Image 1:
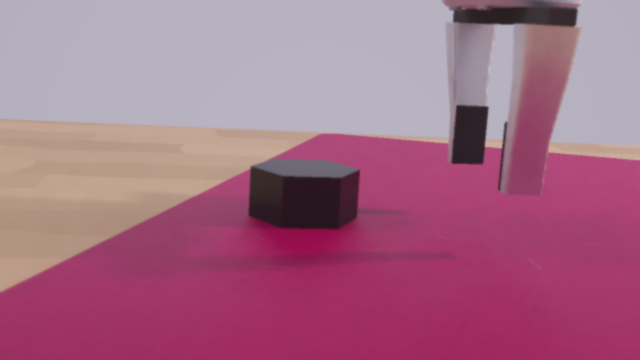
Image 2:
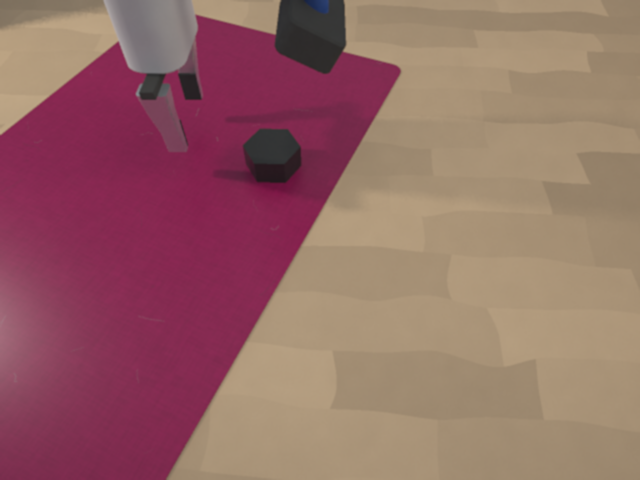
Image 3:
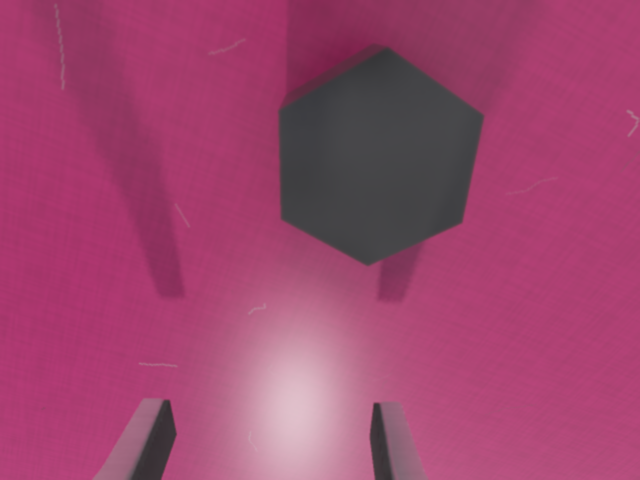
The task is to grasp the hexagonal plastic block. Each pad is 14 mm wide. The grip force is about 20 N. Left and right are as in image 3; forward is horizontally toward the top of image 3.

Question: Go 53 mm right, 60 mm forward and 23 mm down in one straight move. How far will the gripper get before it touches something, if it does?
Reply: About 64 mm
